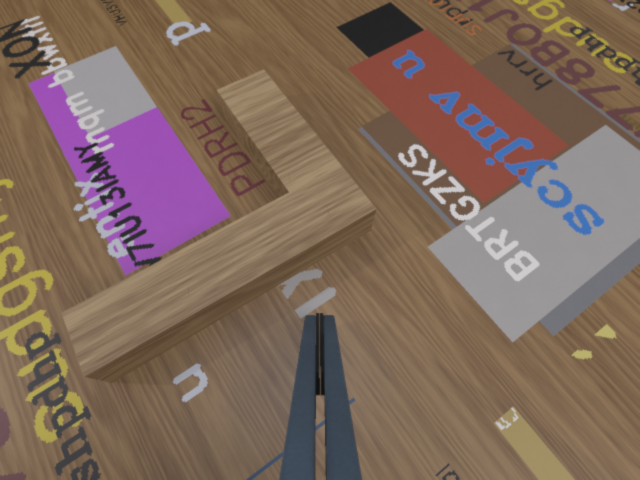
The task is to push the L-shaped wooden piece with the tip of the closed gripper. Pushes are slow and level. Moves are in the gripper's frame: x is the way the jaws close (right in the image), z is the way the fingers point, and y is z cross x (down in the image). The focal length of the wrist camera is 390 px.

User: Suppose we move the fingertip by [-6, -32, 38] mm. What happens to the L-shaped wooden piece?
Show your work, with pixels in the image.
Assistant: The push goes from [319, 323] to [305, 215].
In the image, it goes mostly up.
The center of mass is at [251, 215].
The push's line passes right of the center of mass.
Pushing up, right of the center of mass, turns it counterclockwise.
Answer: It slides, and turns counterclockwise by about 15° (seen from above).
